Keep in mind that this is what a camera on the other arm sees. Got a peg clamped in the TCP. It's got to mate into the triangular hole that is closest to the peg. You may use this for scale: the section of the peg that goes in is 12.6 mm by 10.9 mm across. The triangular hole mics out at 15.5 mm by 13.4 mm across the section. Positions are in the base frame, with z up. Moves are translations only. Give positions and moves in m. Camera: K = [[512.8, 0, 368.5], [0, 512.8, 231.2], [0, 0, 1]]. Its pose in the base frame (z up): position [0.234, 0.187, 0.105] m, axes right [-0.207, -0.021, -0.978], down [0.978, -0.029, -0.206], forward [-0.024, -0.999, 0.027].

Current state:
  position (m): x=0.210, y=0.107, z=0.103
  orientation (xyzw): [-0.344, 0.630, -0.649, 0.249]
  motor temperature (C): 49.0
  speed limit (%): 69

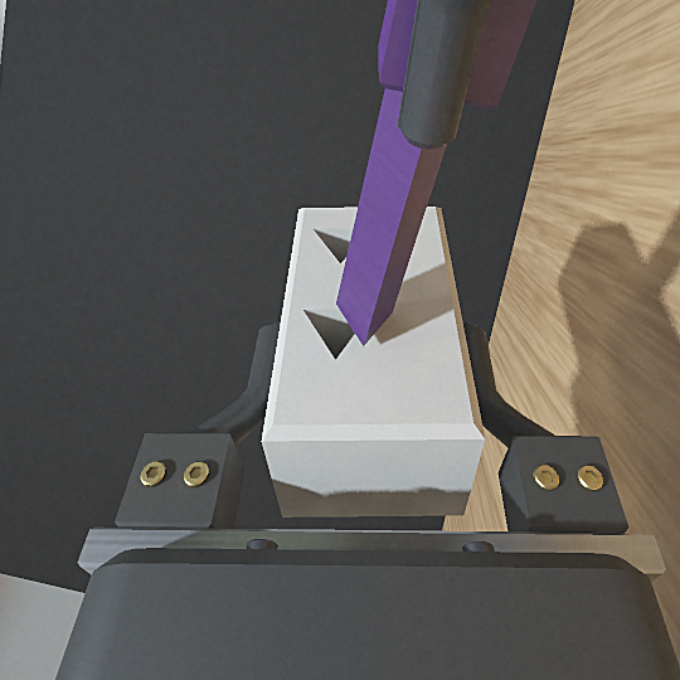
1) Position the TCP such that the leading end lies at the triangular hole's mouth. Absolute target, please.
x=0.212, y=0.106, z=0.108

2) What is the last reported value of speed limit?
69%
